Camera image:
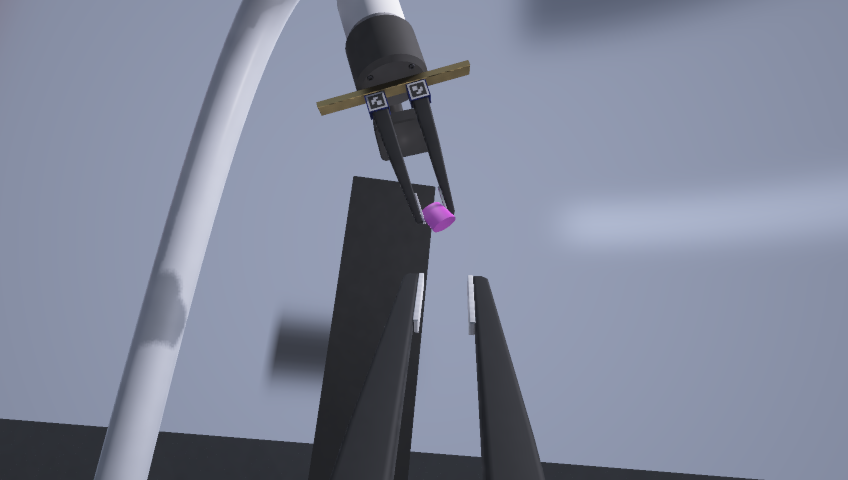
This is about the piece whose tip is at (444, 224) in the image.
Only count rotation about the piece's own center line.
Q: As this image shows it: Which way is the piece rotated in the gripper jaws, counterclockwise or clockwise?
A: counterclockwise

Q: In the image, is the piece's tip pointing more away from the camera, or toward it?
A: toward

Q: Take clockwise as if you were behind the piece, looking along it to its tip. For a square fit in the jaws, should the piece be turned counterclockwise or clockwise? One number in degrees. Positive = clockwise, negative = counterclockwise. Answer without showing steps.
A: -16
